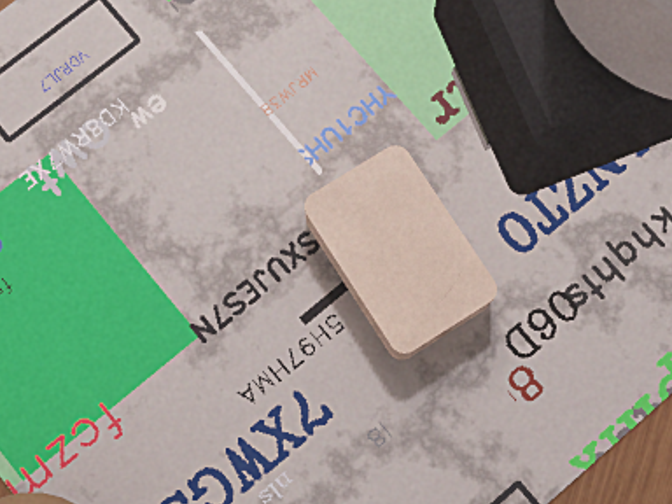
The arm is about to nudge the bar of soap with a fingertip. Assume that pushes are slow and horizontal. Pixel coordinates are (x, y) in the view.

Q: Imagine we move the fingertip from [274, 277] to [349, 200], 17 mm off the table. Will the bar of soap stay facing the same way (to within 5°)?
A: No.
